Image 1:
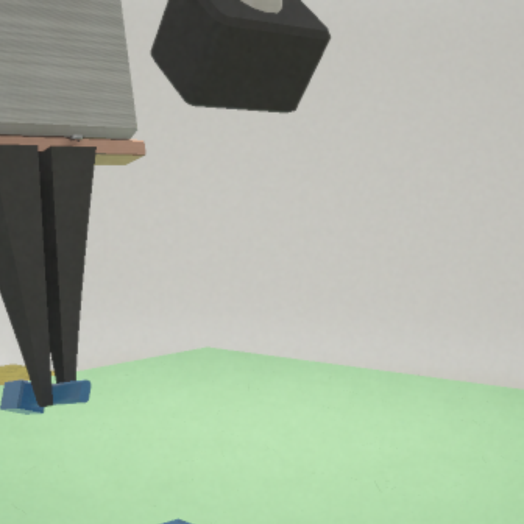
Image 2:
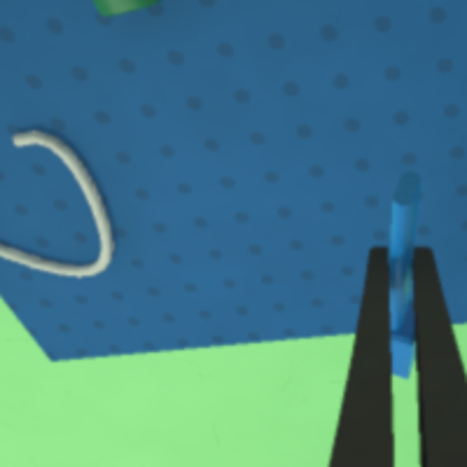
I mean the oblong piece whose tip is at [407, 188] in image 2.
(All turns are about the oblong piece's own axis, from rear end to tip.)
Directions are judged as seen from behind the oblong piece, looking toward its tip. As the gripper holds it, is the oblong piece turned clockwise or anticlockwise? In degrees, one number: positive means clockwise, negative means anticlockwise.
-19
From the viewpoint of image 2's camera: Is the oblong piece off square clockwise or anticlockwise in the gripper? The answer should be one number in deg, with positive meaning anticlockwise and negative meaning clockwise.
-19
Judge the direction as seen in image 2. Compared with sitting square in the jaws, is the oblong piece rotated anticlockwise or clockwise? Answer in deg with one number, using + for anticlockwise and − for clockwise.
-19
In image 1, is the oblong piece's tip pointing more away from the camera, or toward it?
Toward
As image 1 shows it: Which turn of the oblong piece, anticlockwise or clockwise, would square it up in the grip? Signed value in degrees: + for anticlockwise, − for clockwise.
+19
